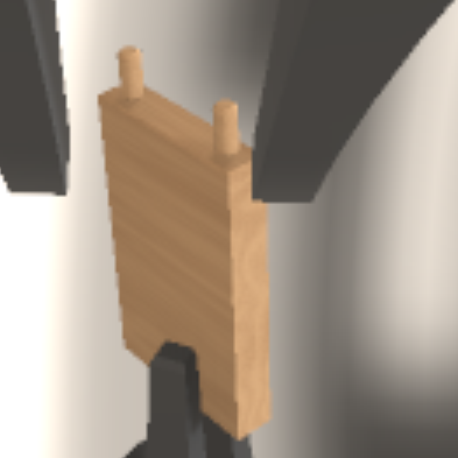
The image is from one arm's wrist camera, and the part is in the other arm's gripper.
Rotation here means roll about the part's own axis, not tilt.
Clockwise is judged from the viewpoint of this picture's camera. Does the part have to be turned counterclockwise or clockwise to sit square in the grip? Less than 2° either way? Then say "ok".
counterclockwise
